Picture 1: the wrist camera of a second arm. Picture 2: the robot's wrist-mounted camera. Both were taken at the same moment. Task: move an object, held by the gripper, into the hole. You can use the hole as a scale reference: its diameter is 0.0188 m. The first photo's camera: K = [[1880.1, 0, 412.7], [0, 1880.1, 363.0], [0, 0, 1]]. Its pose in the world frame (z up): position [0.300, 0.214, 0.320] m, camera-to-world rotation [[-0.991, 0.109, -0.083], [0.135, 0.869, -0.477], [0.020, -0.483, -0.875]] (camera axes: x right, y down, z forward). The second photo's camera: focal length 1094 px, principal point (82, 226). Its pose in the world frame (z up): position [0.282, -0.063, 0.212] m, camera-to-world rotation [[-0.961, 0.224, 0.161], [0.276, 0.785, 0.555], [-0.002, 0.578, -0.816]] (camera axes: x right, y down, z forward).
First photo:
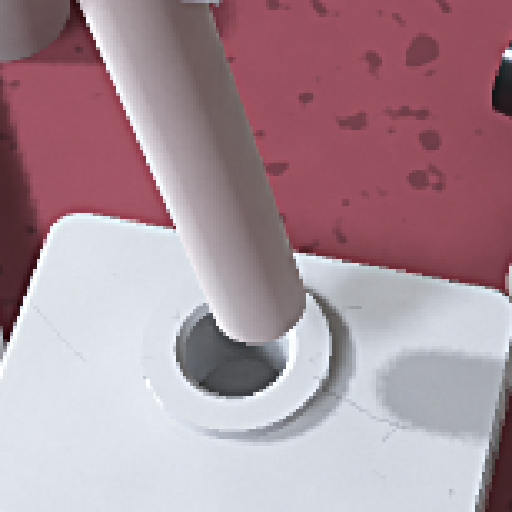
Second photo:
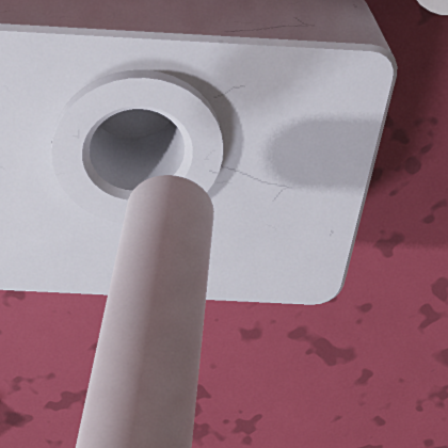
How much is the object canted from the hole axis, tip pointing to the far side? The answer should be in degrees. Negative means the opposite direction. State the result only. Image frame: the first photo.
-2
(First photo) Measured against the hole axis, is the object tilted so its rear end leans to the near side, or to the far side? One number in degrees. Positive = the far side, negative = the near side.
2
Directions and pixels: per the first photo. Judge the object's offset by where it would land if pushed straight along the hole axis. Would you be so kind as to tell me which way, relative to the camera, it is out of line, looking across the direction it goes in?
Toward the camera
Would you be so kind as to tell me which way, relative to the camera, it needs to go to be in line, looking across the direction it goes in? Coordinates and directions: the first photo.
Away from the camera
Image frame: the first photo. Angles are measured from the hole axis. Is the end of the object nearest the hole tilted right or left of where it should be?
right
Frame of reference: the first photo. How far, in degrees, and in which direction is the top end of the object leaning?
8° to the left
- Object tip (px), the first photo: (259, 303)
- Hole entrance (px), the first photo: (236, 346)
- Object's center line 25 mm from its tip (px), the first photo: (228, 220)
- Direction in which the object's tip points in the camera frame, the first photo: [0.13, 0.49, 0.86]
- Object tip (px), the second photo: (170, 211)
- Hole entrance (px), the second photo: (137, 154)
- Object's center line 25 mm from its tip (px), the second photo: (156, 297)
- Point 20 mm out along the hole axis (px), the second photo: (141, 212)
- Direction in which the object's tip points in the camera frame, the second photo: [0.15, -0.58, 0.80]
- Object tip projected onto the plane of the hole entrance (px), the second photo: (164, 159)
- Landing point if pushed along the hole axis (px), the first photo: (264, 355)
